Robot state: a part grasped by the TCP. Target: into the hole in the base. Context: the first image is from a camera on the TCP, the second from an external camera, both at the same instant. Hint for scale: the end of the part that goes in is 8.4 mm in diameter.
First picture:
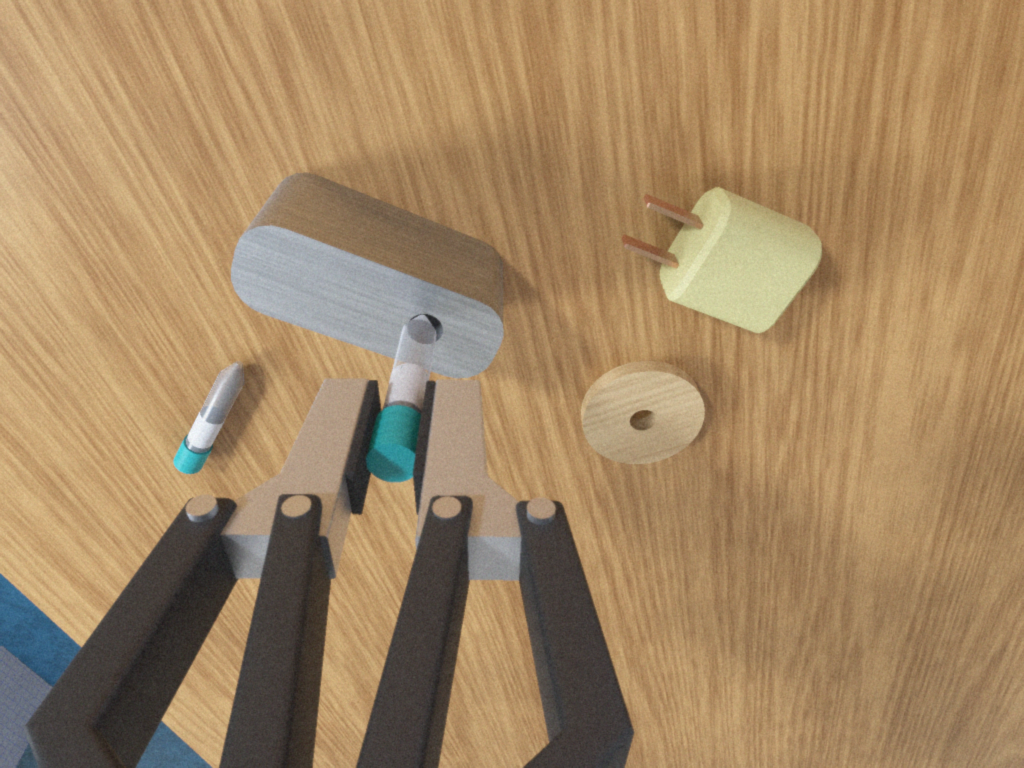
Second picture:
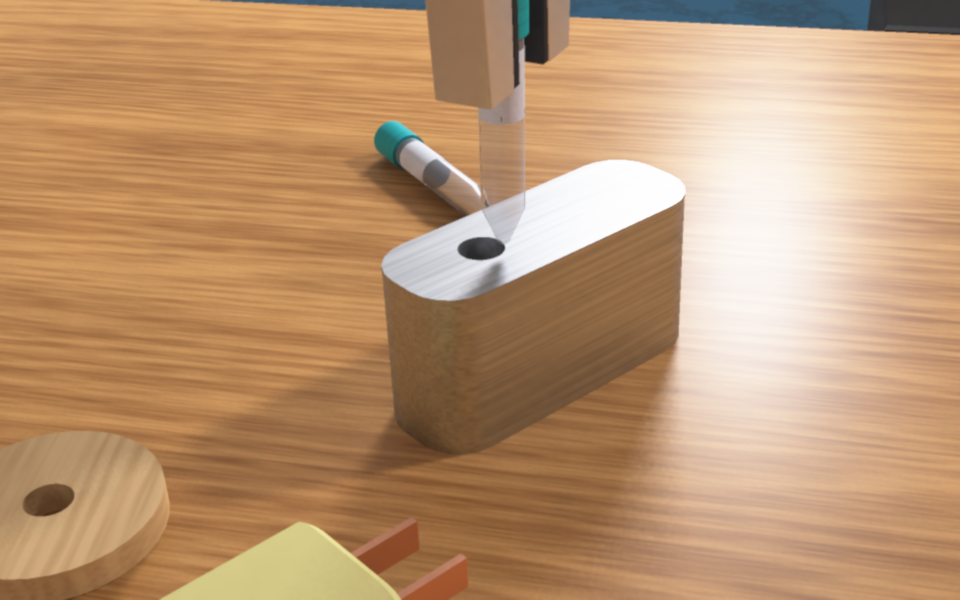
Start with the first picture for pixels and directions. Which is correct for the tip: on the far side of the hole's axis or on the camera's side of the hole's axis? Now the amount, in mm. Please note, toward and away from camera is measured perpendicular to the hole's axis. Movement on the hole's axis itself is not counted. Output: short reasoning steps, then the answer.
The first picture: tip at (422,318), hole at (425,329)
The second picture: tip at (503,241), hole at (481,248)
Let g be the gap along the axis, d the offset away from the first picture's camera, and s the offset to the right in the first picture
s ≈ -1.2 mm
In the first picture it looks -2.6 mm out along the axis: 0.55 g + 0.84 d + 0.01 s = -2.6
In the second picture it looks 1.1 mm out along the axis: 0.87 g + 0.32 d - 0.37 s = 1.1
Solving: g = 2.5 mm, d = -4.7 mm
Answer: camera's side, 4.7 mm
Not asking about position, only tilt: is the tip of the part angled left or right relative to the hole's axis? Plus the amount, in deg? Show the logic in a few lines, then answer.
Tip at (422,318)
50 mm back along its center line: (395,450)
If it were straight, that would be at (398,452)
The difference has a component of 3.1 px left
At about 5.17 px/mm, that's 3.1 / 5.17 = 0.6 mm
Its back end leans asin(0.6 / 50) = 1° that way, so its tip points right
Answer: right, 1 degree
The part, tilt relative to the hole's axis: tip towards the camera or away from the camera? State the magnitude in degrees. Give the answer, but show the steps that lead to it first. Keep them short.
Tip at (422,318)
50 mm back along its center line: (395,450)
If it were straight, that would be at (398,452)
The difference has a component of 2.0 px towards the camera
At about 3.74 px/mm, that's 2.0 / 3.74 = 0.5 mm
Its back end leans asin(0.5 / 50) = 1° that way, so its tip points away from the camera
Answer: away, 1 degree
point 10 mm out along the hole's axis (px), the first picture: (421,350)
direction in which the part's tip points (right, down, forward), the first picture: [0.00, -0.60, 0.80]
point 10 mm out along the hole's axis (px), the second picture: (479,202)
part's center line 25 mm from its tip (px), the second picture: (501,122)
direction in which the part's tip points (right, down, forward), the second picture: [0.02, 0.85, 0.52]
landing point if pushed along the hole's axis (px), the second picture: (504,252)
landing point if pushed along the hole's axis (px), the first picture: (423,313)
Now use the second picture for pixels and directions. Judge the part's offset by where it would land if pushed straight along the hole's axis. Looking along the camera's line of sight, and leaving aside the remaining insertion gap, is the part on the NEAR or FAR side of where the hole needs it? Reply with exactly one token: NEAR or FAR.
NEAR
